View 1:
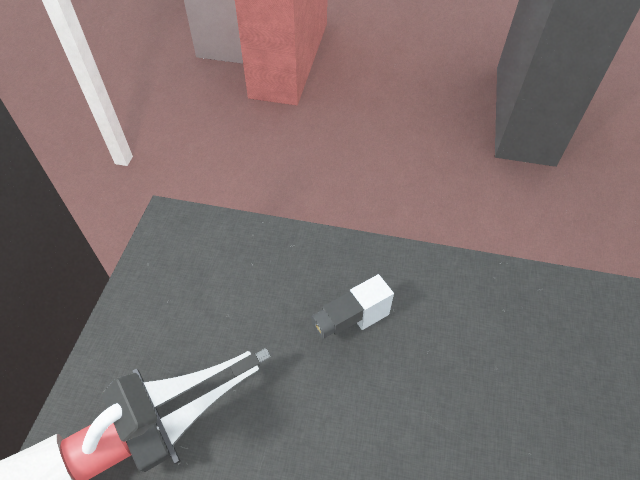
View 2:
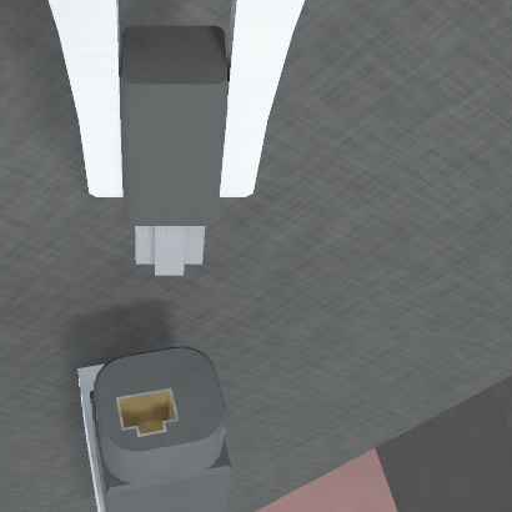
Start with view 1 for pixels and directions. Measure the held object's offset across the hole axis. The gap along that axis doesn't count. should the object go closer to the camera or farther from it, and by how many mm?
farther from the camera, 1.4 mm

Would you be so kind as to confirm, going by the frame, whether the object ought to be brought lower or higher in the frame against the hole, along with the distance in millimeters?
Lower, 4.4 mm

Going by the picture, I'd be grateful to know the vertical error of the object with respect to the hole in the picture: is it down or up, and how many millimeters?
Up, 4.4 mm
